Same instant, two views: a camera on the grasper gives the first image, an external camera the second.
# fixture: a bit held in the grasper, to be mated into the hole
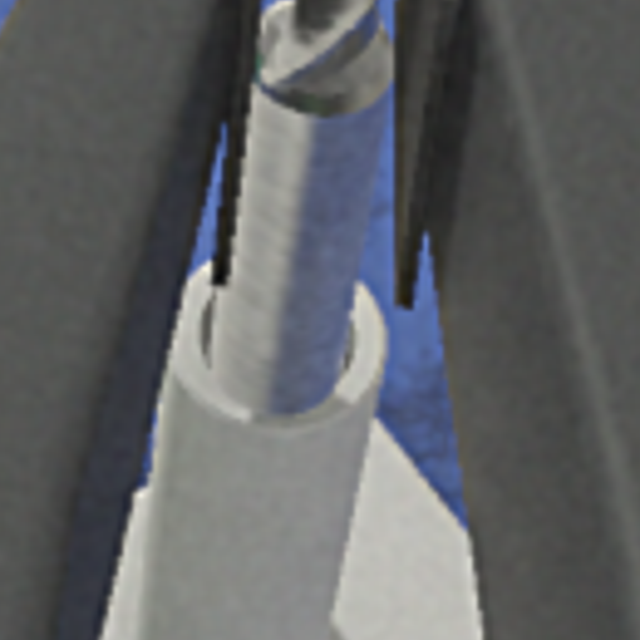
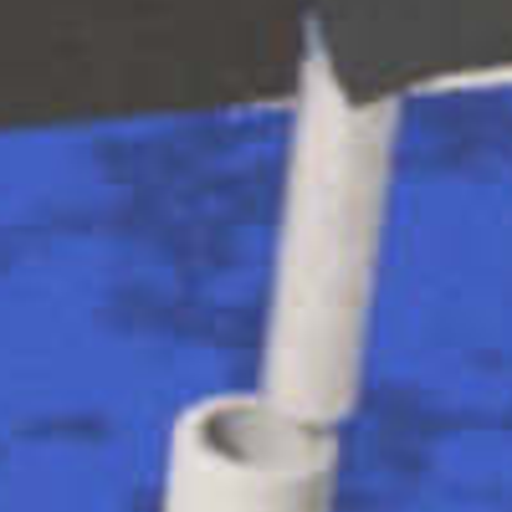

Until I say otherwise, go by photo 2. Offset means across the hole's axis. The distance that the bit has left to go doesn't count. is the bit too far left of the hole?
no
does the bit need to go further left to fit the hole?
yes
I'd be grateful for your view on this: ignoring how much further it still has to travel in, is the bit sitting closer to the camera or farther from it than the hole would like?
farther
